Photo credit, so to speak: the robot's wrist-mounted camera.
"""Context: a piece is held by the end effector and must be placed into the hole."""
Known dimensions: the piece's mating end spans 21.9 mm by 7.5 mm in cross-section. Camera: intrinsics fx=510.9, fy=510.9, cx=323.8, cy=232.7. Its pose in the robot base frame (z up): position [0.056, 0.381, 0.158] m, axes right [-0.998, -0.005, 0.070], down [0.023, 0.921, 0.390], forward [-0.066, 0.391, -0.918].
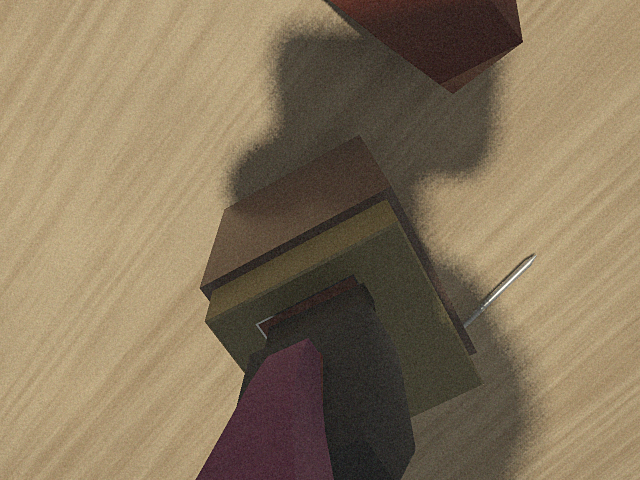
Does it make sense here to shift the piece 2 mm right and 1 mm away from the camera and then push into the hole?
Not yet. That move goes the wrong way. Swing the piece's rear end 5.3 deg right, pivoting on its tip. Shift the piece 2 mm left and 1 mm away from the camera. Then guide it straight in.

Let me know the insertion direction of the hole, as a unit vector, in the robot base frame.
[0.00, 0.00, -1.00]

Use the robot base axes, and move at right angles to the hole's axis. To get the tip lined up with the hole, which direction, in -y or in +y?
+y

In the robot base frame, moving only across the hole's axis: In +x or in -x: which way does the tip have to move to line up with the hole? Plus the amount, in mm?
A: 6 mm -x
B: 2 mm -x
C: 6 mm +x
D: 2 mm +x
D

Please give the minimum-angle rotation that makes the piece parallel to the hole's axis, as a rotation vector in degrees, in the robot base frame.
[1, -5, 0]
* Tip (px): (324, 318)
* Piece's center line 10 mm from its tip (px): (323, 348)
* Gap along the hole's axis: 3 mm
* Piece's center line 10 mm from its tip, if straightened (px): (328, 347)
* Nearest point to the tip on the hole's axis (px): (314, 323)
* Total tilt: 5.3 deg
